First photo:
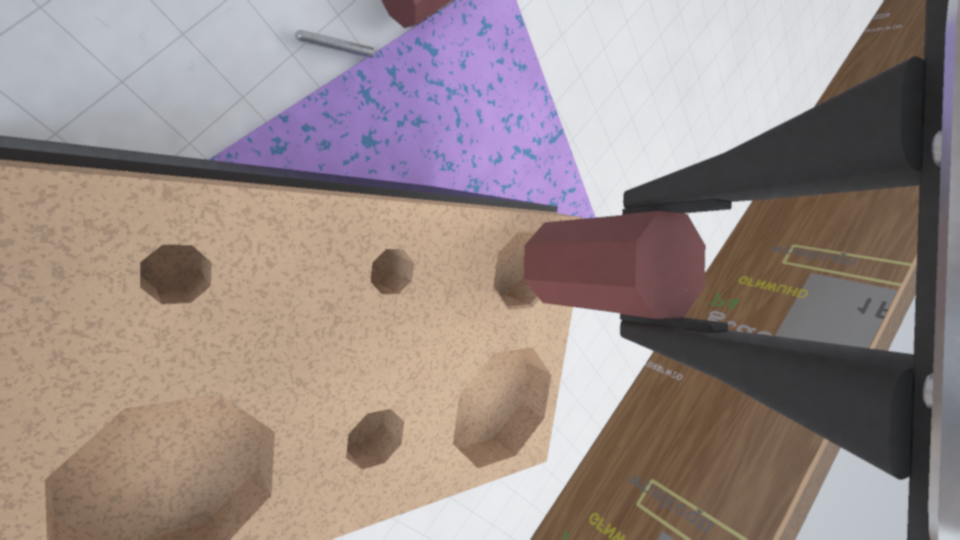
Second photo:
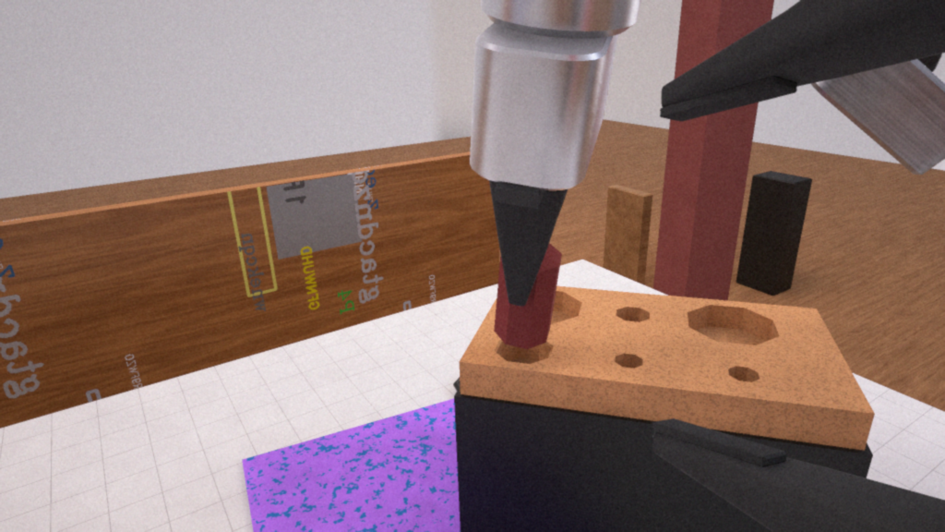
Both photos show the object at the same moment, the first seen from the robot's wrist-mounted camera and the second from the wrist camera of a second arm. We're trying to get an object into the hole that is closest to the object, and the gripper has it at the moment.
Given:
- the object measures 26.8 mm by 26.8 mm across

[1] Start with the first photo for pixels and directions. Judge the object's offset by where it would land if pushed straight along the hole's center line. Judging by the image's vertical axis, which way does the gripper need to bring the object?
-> Down
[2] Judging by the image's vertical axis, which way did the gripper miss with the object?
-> Up
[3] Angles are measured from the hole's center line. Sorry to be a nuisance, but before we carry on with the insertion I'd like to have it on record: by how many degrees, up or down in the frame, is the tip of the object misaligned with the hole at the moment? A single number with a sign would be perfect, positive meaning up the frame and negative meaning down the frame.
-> -9°
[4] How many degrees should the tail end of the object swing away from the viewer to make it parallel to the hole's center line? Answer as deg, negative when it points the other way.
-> 10
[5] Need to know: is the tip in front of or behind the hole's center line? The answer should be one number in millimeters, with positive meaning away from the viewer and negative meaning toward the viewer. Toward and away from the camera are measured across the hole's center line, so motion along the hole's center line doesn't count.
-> -1
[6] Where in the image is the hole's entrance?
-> [526, 270]
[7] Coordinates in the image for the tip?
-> [556, 263]
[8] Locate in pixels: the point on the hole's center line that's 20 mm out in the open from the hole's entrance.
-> [567, 283]
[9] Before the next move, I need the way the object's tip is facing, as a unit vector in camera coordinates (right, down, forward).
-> [-0.51, -0.03, 0.86]
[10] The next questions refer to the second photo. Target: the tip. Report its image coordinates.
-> [522, 329]
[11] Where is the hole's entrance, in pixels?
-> [524, 348]
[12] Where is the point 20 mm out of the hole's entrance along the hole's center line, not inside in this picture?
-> [524, 314]
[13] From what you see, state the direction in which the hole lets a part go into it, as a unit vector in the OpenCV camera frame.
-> [0.02, 0.92, 0.39]
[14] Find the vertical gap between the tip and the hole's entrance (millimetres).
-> 14
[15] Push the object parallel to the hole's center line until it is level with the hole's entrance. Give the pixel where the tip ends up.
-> [522, 353]
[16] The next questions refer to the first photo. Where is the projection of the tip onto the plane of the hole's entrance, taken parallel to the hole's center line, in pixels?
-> [528, 254]
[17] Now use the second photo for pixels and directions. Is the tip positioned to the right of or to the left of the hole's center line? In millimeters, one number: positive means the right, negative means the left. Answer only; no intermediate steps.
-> -1
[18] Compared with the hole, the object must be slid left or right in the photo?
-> Right
